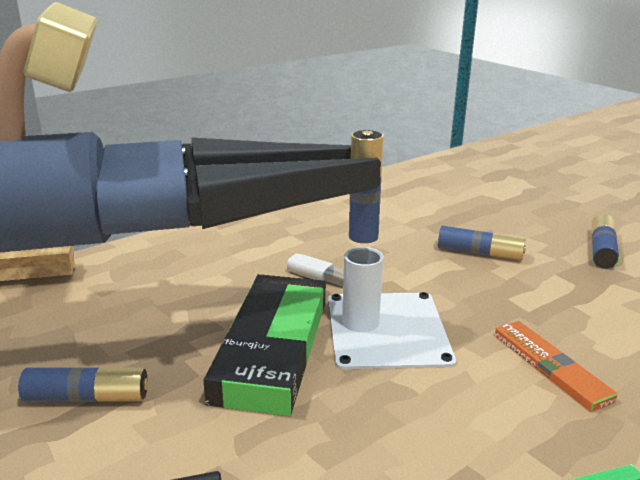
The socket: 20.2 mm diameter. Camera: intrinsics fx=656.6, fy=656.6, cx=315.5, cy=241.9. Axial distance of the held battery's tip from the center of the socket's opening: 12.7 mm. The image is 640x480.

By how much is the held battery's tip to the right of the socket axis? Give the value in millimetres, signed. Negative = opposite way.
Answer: -0.7
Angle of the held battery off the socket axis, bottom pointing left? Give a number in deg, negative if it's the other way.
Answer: 0
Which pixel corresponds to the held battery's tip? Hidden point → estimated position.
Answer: (363, 237)
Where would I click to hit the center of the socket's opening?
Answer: (363, 256)
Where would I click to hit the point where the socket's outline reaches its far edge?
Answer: (364, 248)
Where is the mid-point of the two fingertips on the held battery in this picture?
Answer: (374, 166)
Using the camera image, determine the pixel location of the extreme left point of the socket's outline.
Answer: (347, 255)
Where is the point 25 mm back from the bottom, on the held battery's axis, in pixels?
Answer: (364, 199)
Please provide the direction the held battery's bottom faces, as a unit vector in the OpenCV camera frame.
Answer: [0.00, 0.89, 0.45]
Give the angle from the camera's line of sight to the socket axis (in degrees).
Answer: 62°
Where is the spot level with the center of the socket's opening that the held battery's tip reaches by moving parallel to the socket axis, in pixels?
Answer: (362, 255)
